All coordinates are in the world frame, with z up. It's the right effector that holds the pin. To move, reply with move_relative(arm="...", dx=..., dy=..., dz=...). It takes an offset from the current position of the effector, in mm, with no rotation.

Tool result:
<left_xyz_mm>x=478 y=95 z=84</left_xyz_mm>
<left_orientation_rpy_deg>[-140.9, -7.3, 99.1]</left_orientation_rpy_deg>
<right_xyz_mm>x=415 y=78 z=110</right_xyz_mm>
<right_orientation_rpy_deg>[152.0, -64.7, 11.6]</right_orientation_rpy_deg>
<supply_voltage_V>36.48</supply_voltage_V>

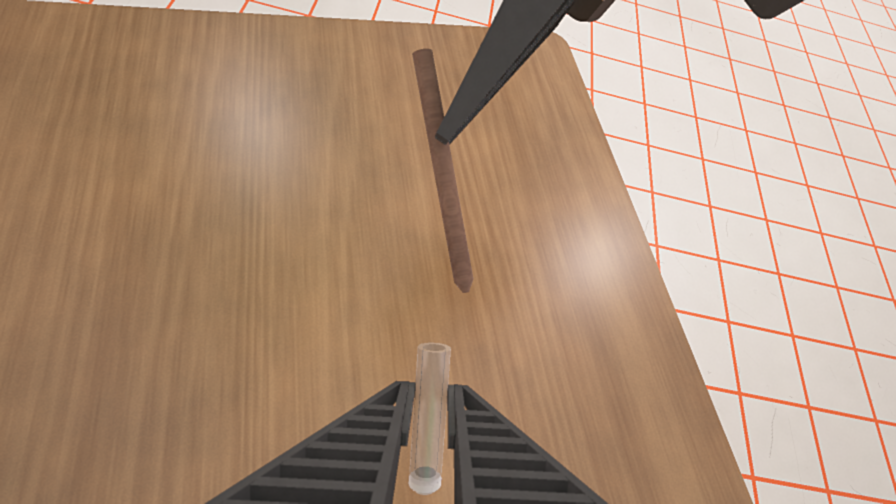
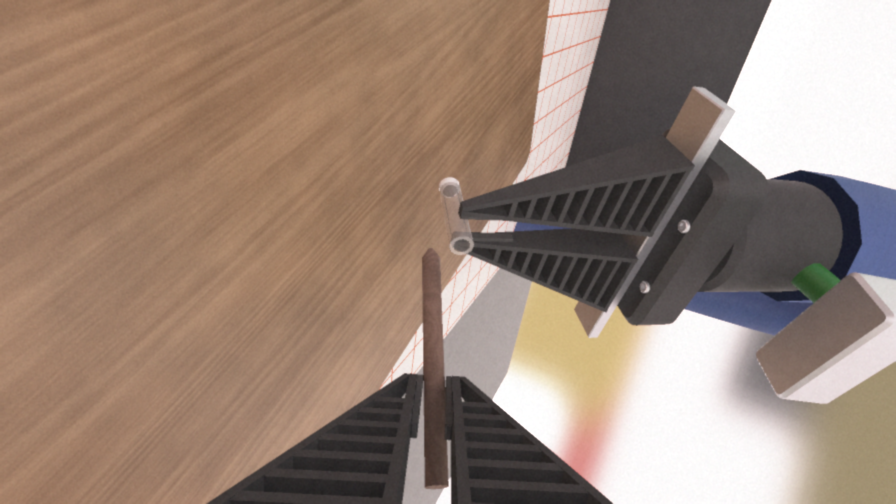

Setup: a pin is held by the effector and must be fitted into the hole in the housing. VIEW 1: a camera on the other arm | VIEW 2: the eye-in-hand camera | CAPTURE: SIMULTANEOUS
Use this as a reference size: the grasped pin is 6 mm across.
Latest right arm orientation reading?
[152.0, -64.7, 11.6]
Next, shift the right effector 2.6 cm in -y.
move_relative(arm="right", dx=0, dy=-26, dz=0)
